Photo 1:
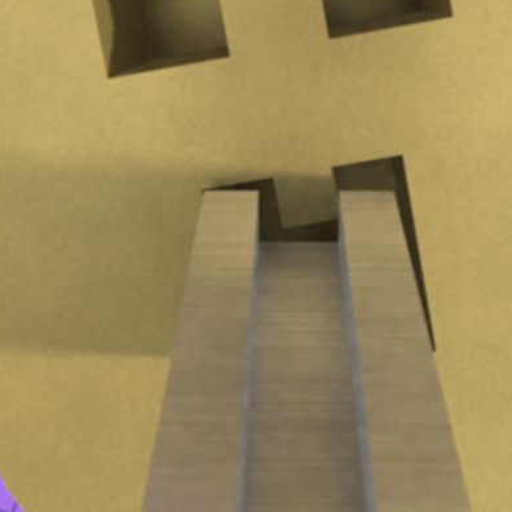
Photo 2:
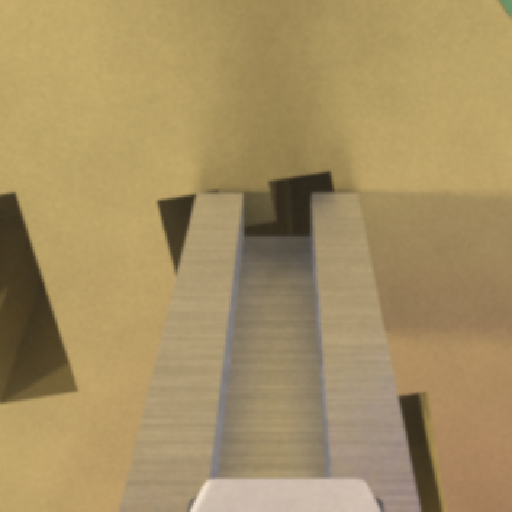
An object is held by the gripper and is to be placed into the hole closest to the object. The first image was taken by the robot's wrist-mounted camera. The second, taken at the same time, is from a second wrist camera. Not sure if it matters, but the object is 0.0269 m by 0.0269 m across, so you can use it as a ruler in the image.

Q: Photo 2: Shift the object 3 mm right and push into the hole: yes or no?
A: No. That move goes the wrong way. Swing the object's back end 9° away from the camera, pivoting on its tip. Roll it 10° counterclockwise, as seen from its back end. Move the object 3 mm left. Then guide it straight in.
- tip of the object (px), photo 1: x=298, y=279
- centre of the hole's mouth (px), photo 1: x=319, y=270
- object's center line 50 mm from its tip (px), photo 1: x=301, y=448
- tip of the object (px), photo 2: x=277, y=268
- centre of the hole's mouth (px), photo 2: x=259, y=260
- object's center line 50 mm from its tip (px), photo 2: x=274, y=410
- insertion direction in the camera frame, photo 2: [-0.02, -0.43, 0.90]
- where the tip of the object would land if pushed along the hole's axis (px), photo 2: x=277, y=257
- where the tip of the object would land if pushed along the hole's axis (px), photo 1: x=298, y=274
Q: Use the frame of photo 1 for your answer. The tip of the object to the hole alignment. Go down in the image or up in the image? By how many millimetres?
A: up, 1 mm
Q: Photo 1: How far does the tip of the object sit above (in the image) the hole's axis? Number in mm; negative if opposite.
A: -1
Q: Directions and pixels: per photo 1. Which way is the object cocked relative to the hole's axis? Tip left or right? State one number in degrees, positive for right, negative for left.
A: -1
